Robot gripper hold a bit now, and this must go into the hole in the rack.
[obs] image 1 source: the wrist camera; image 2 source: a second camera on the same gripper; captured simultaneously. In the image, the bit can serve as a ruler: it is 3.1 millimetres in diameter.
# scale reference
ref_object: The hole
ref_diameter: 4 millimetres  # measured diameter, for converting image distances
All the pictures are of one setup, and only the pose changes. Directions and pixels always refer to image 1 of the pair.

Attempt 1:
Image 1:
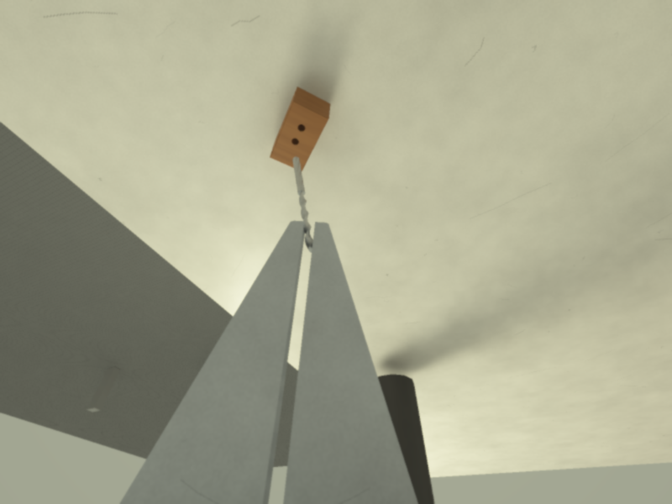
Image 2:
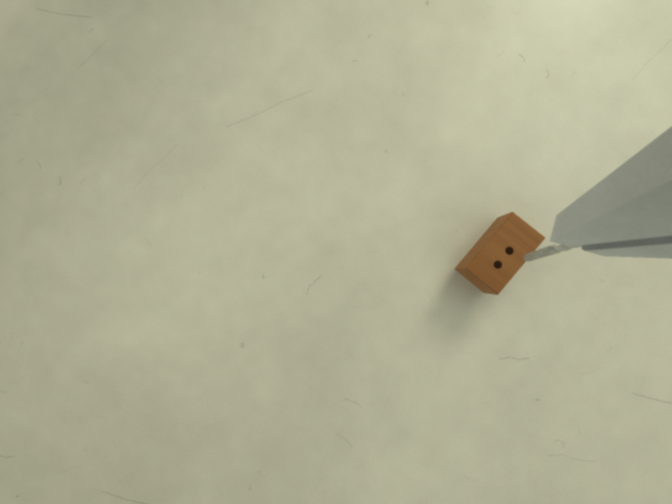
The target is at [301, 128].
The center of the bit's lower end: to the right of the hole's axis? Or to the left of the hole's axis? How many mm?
right, 1 mm
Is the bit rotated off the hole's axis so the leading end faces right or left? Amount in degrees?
left, 11 deg
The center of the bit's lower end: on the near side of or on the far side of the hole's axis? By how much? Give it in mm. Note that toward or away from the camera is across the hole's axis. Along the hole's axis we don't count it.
far side, 2 mm
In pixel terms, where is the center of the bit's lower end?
[295, 159]

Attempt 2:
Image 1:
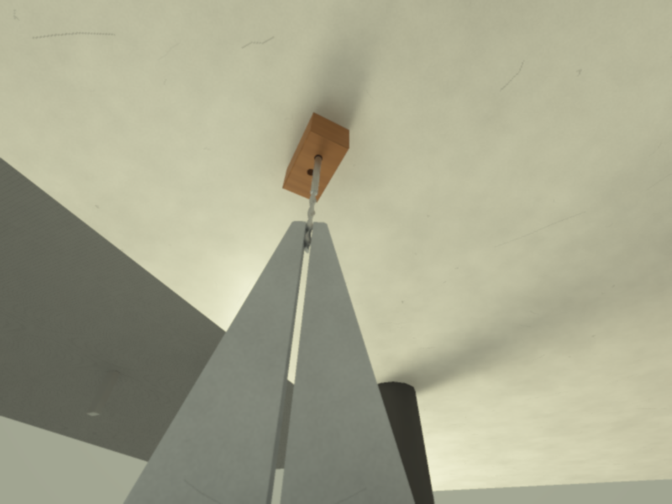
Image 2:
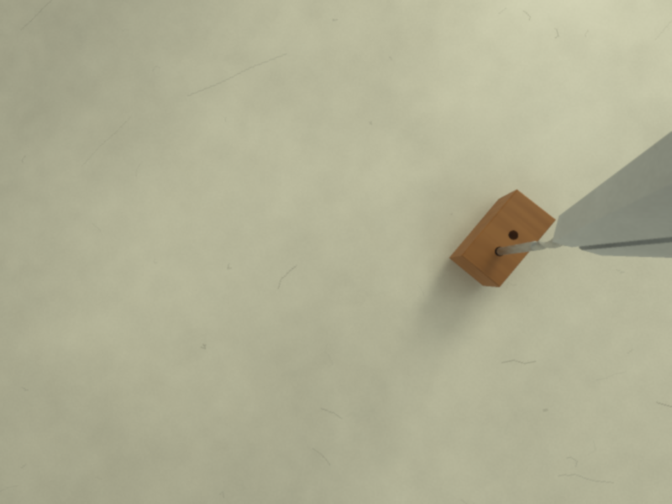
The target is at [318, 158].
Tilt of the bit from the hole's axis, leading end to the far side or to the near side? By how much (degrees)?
0 deg
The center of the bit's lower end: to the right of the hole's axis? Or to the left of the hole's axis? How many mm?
0 mm
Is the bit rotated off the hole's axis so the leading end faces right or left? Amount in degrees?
0 deg
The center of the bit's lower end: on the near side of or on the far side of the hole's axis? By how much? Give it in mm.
0 mm
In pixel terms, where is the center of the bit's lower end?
[318, 158]

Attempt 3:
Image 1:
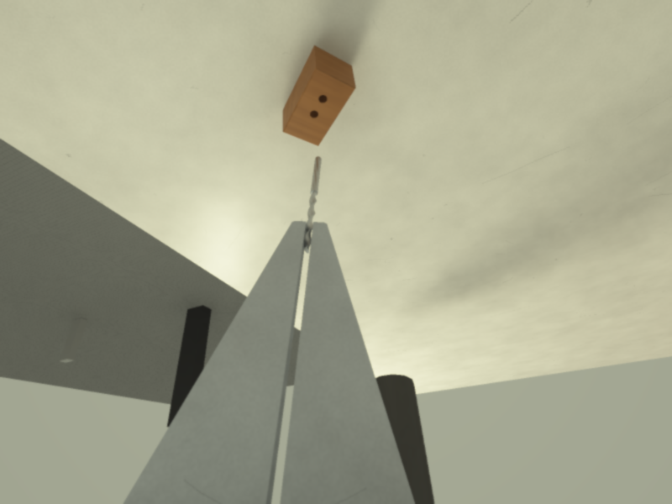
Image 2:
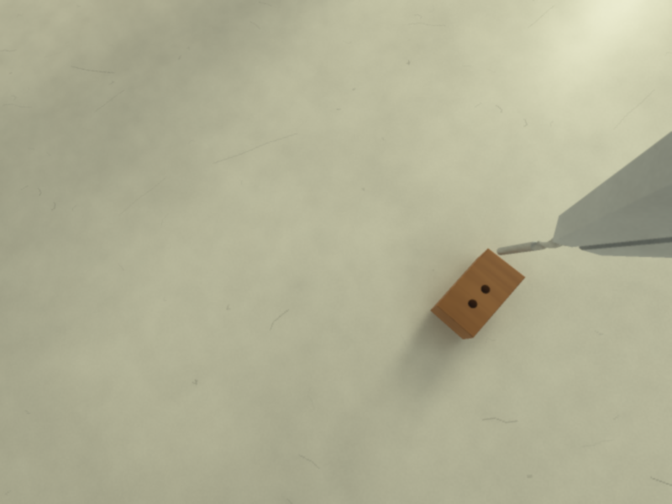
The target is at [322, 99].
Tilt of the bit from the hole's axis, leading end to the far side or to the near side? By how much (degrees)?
far side, 11 deg
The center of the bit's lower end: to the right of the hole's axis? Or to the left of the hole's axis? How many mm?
left, 4 mm
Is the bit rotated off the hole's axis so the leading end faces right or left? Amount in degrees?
right, 6 deg
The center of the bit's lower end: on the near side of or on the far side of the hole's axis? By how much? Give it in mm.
far side, 20 mm
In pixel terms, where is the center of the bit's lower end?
[318, 158]

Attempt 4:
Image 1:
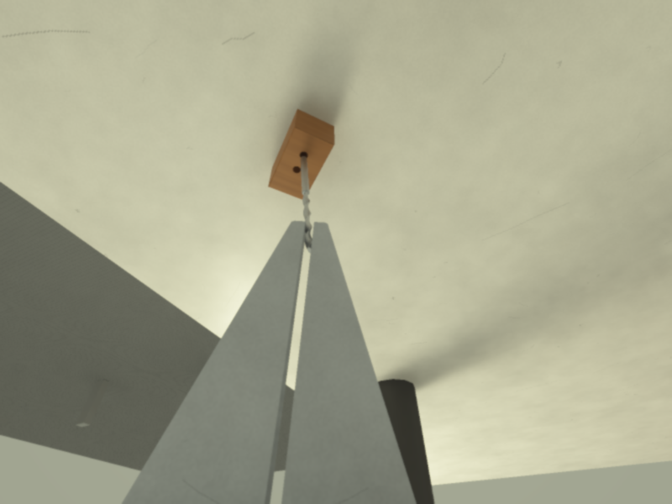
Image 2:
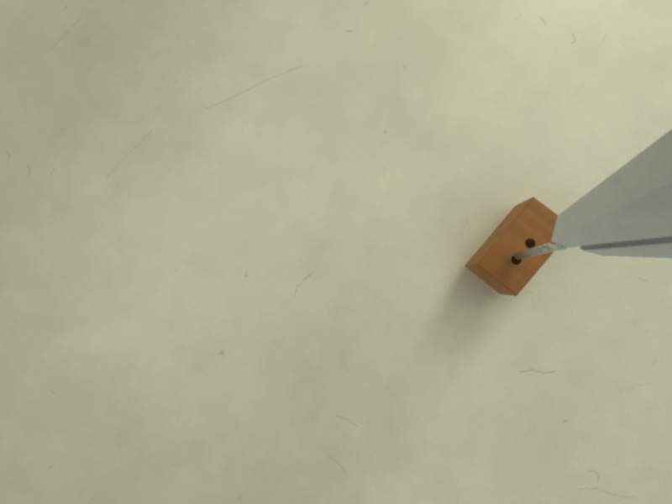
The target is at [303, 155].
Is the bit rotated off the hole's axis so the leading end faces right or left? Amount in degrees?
left, 5 deg
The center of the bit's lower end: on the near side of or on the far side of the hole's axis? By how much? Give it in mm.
far side, 2 mm
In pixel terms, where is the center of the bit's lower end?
[303, 158]

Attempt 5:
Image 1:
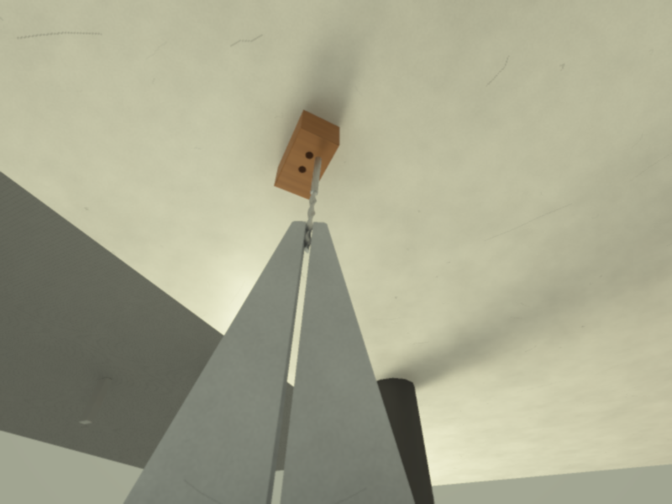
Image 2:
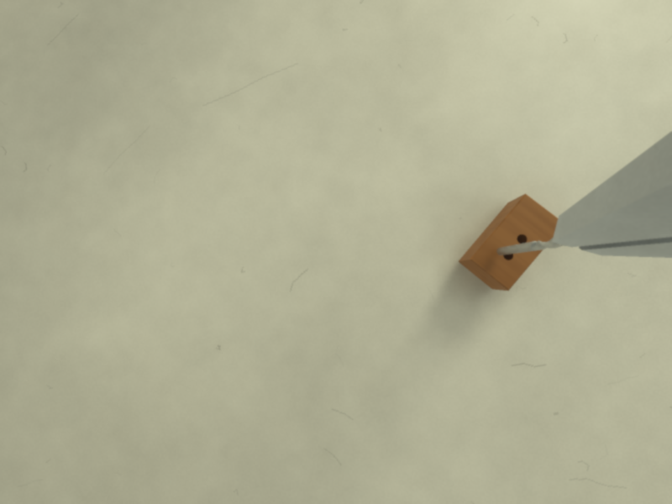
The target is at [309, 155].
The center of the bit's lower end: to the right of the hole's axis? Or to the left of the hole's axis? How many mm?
right, 4 mm
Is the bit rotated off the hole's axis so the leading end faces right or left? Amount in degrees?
right, 2 deg
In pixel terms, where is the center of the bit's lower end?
[318, 158]
